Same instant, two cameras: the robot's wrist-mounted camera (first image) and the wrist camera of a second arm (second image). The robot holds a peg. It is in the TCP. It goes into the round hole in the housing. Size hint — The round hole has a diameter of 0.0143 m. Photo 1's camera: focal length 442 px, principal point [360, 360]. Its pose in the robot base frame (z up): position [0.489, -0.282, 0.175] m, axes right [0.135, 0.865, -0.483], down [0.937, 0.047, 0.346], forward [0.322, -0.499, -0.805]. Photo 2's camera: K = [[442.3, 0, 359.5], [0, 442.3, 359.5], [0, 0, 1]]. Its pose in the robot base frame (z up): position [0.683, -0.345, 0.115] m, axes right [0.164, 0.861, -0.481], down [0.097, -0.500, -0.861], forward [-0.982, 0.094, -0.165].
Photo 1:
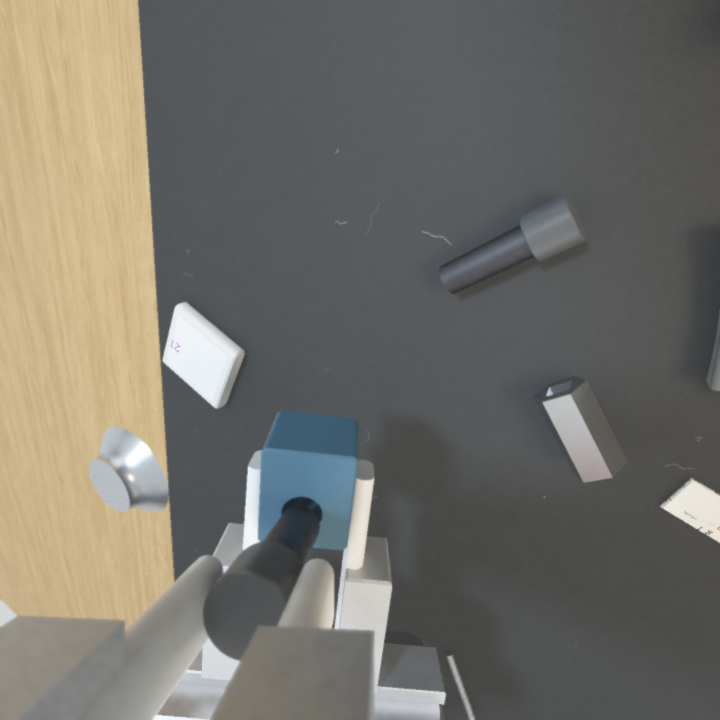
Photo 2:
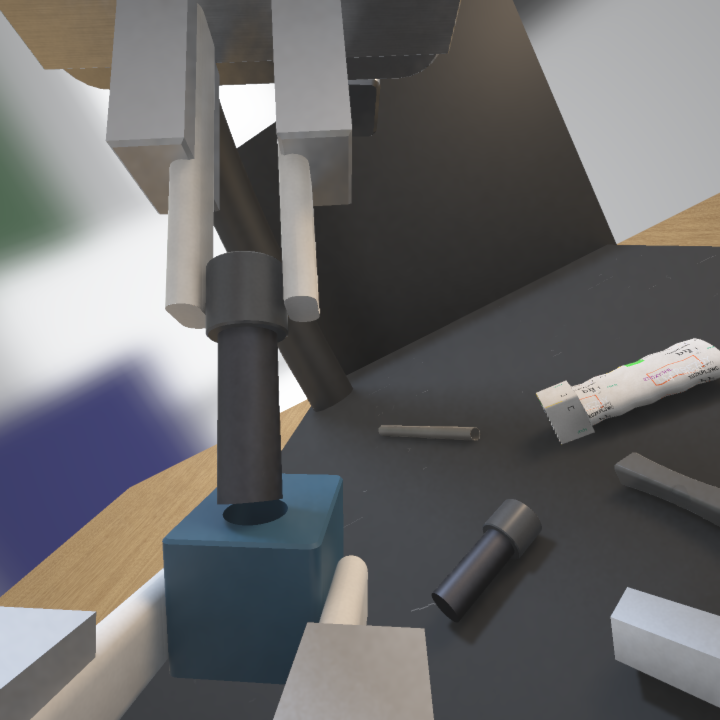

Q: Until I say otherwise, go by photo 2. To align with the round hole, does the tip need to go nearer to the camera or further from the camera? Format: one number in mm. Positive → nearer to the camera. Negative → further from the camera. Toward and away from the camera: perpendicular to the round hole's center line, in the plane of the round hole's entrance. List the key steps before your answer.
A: Photo 2: tip at [250, 501], round hole at [255, 510]
Photo 1: tip at [299, 526], round hole at [301, 514]
Let g be the gap along the axis, d the offset away from photo 2's camera, and s the offset to the right in photo 2
s ≈ -1.1 mm
In photo 2 it looks 2.0 mm out along the axis: 0.92 g + 0.4 d = 2.0
In photo 1 it looks 4.0 mm out along the axis: 0.63 g - 0.71 d - 0.32 s = 4.0
Solving: g = 3.2 mm, d = -2.3 mm
=> -2.3
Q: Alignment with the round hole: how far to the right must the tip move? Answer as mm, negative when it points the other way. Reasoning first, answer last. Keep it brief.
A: Tip at [250, 501], round hole at [255, 510]
Gap along the axis ≈ 3.2 mm
Pushed straight in, it lands at [251, 515]
Its miss has a component of 5.0 px to the left
Scale that way ≈ 4.67 px/mm
Offset = 5.0 / 4.67 = 1.1 mm
=> +1.1
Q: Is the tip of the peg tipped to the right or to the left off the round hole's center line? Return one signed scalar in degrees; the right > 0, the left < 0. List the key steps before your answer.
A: Tip at [250, 501]
50 mm back along its center line: [247, 289]
If it were straight, that would be at [242, 268]
The difference has a component of 3.5 px to the right
At about 4.56 px/mm, that's 3.5 / 4.56 = 0.8 mm
Its tail end leans asin(0.8 / 50) = 1° that way, so its tip points to the left
=> -1
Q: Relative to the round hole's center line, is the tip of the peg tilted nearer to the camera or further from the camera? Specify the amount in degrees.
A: 21° nearer
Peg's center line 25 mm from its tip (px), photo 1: [281, 557]
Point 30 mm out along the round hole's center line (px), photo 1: [287, 584]
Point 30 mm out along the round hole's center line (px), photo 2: [251, 377]
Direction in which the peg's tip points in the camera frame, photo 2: [0.08, 0.96, -0.25]
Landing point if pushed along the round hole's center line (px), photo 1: [300, 520]
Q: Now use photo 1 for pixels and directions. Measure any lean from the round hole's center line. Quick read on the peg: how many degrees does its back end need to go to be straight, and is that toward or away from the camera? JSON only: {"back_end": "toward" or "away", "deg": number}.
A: {"back_end": "away", "deg": 19}
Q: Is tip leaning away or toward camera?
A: away
